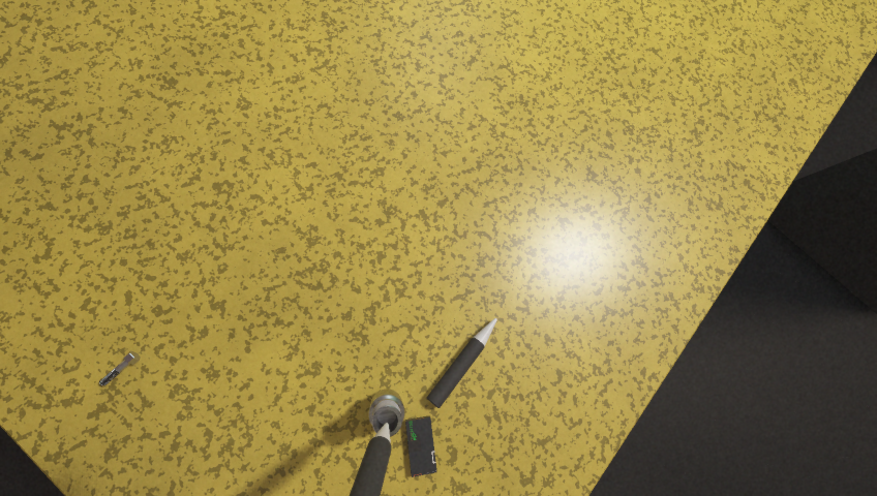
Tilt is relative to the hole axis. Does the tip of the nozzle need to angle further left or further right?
Further left
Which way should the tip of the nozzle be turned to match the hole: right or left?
Left
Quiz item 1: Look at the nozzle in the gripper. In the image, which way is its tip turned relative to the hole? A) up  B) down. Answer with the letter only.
A
